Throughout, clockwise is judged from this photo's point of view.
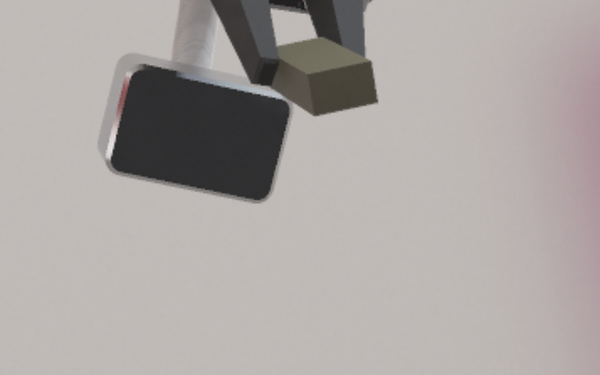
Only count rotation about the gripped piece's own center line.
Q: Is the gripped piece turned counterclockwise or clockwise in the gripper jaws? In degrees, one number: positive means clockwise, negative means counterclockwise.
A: -20
